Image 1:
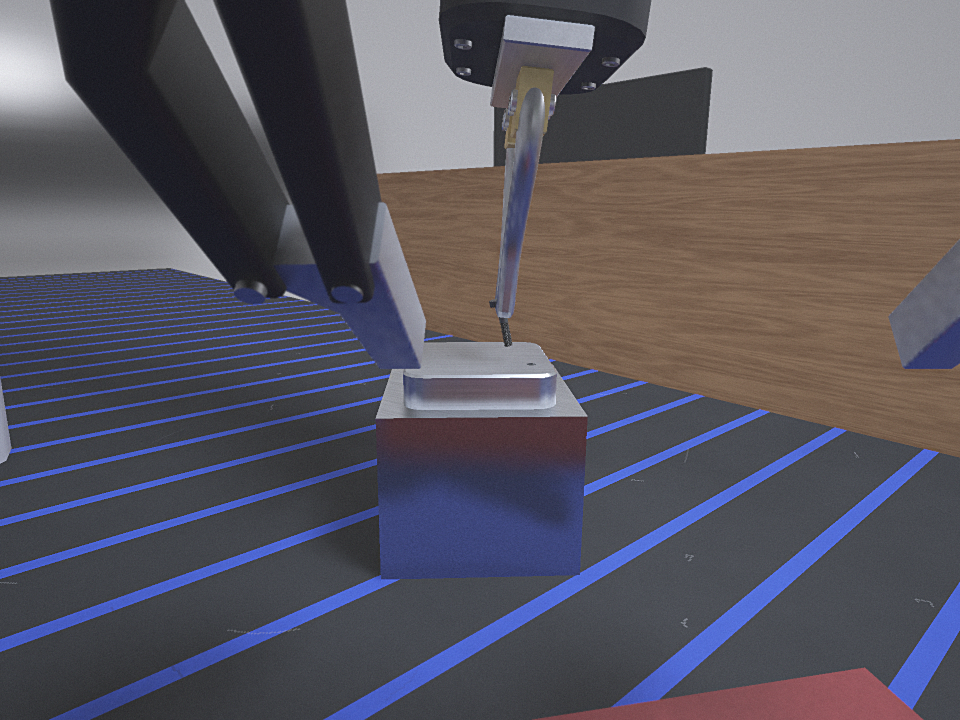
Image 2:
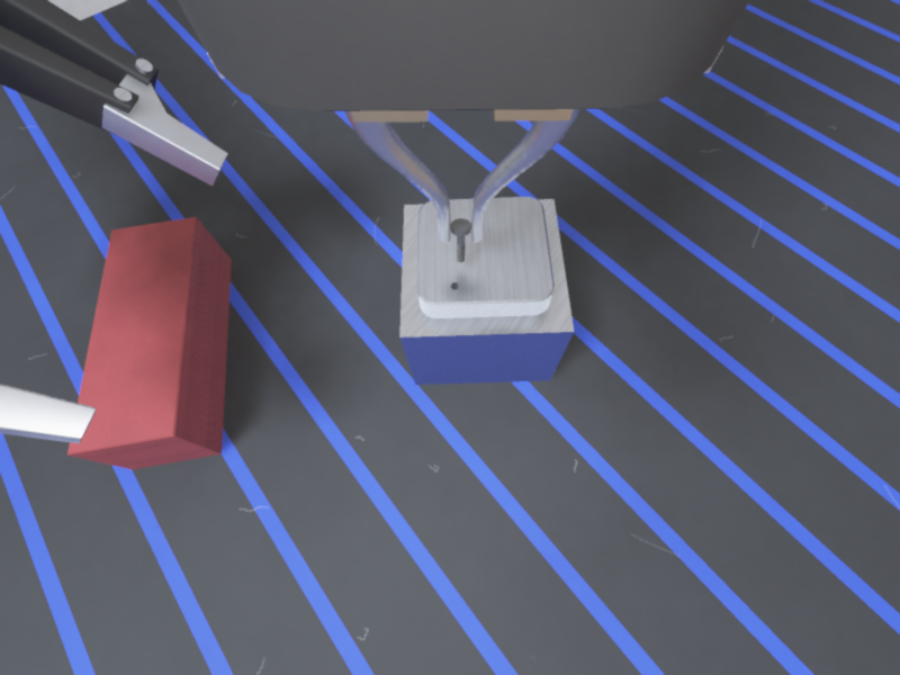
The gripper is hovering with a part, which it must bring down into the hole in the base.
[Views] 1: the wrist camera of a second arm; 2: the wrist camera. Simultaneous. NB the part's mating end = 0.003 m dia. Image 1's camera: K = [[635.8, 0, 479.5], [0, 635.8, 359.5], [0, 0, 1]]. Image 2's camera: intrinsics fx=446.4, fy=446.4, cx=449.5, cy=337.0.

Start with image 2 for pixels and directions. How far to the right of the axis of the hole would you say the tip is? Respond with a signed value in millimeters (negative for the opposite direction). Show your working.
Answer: Tip at [460, 260], hole at [454, 286]
Gap along the axis ≈ 5.9 mm
Pushed straight in, it lands at [461, 268]
Its miss has a component of 6.8 px to the right
Scale that way ≈ 2.65 px/mm
Offset = 6.8 / 2.65 = 2.6 mm
So: 2.6
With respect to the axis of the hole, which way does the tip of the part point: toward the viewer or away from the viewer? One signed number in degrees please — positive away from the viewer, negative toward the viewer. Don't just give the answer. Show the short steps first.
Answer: If it were straight, the part would be seen about 35° from end-on
It's seen about 47° from end-on
Its top leans 47 - 35 = 12° away from the viewer, so its tip points toward the viewer
So: -12
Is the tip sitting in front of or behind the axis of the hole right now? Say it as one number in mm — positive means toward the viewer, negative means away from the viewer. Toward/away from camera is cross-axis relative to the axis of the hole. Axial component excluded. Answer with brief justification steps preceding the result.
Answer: Image 2: tip at [460, 260], hole at [454, 286]
Image 1: tip at [508, 345], hole at [531, 364]
Let g be the gap along the axis, d the offset away from image 2's camera, and s the offset to the right in image 2
s ≈ 2.6 mm
In image 2 it looks 9.4 mm out along the axis: 0.53 g + 0.85 d - 0.01 s = 9.4
In image 1 it looks 6.1 mm out along the axis: 0.97 g - 0.03 d + 0.24 s = 6.1
Solving: g = 5.9 mm, d = 7.4 mm
So: -7.4
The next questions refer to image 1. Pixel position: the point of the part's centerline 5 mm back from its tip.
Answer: [505, 331]
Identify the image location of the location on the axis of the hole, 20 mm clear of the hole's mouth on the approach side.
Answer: [532, 305]
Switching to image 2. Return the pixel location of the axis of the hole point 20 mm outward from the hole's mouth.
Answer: [453, 254]
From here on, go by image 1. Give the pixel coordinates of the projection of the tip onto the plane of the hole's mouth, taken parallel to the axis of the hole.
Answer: [508, 362]
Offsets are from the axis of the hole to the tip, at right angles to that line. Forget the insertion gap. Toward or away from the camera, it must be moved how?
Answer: Toward the camera
